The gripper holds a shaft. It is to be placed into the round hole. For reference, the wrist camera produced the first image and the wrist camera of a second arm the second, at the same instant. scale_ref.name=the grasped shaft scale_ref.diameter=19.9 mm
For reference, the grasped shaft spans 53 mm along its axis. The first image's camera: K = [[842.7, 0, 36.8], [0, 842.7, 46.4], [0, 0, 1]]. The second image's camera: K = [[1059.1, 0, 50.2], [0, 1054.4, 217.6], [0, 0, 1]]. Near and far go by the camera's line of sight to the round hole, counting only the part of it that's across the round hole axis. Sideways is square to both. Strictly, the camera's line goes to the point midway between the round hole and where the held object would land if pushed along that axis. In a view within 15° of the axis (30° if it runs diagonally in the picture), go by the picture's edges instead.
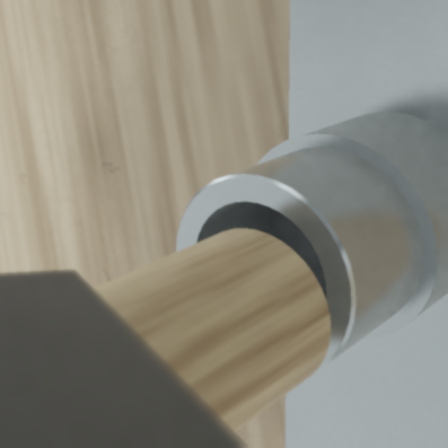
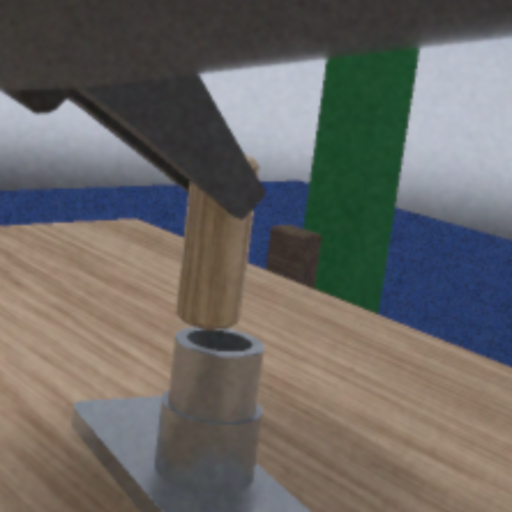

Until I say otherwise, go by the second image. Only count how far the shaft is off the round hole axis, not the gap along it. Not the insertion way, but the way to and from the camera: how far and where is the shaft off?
2 mm too close to the camera

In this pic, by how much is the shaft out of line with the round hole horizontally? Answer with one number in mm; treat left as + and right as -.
+5 mm

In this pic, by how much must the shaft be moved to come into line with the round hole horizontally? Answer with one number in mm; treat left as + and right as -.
-5 mm

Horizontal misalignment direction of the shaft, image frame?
left
